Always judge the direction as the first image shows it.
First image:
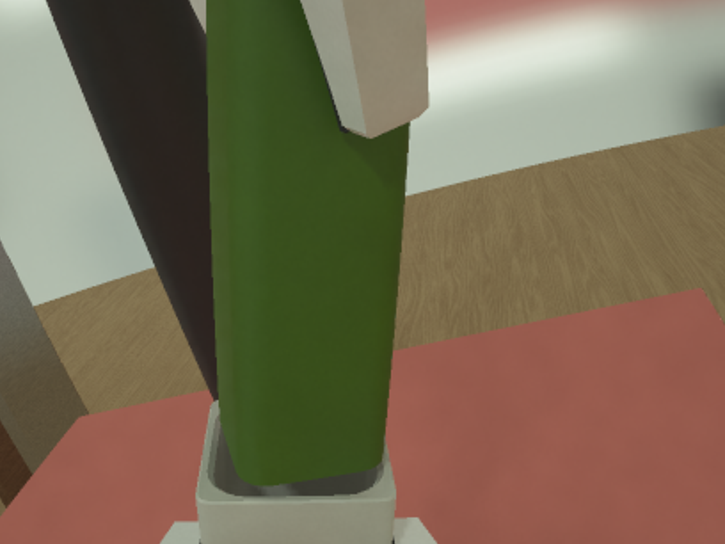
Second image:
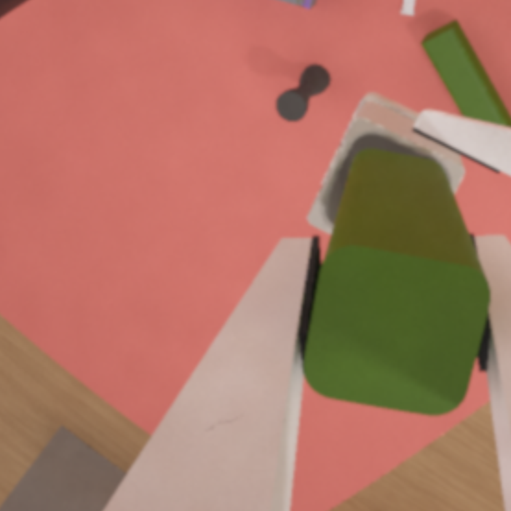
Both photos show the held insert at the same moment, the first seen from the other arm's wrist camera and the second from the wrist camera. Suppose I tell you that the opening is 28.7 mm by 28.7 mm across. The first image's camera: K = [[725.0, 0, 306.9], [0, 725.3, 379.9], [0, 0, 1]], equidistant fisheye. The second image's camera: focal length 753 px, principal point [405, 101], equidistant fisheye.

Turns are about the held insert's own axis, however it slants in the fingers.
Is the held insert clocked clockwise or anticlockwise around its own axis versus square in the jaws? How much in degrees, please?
12° clockwise
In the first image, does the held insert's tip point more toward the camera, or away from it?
Away
